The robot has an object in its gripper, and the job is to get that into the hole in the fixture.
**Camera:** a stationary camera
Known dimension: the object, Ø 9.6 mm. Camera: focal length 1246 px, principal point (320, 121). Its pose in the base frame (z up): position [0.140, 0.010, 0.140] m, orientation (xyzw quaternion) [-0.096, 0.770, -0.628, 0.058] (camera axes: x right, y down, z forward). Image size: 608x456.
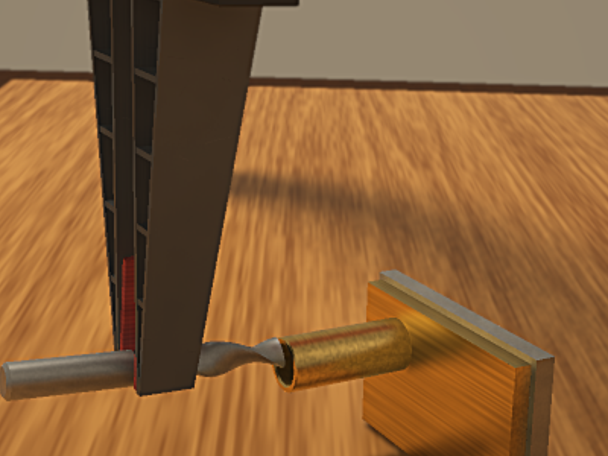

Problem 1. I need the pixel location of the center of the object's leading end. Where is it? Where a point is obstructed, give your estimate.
(279, 351)
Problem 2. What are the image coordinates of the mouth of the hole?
(283, 365)
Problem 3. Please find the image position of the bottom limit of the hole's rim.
(286, 385)
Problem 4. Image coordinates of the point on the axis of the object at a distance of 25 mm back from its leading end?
(196, 360)
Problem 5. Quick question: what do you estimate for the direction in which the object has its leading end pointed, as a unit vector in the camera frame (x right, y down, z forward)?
[0.88, -0.01, 0.48]
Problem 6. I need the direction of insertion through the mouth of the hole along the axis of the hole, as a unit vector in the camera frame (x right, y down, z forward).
[0.87, -0.07, 0.48]
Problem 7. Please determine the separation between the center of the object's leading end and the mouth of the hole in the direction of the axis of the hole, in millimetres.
1.7
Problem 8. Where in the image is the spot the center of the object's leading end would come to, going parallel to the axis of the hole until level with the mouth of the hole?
(284, 351)
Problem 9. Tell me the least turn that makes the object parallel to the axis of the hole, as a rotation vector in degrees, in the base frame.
[-2, 3, 1]
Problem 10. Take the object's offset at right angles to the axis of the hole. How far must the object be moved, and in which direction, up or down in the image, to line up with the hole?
3.8 mm down
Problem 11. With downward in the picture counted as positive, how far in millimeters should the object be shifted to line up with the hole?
+3.8 mm
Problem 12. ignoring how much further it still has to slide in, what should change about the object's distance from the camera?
make it farther
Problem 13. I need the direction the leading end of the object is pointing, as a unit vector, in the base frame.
[-0.75, -0.66, -0.06]
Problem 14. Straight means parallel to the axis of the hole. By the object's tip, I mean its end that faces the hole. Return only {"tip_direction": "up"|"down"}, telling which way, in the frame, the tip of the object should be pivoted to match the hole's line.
{"tip_direction": "up"}
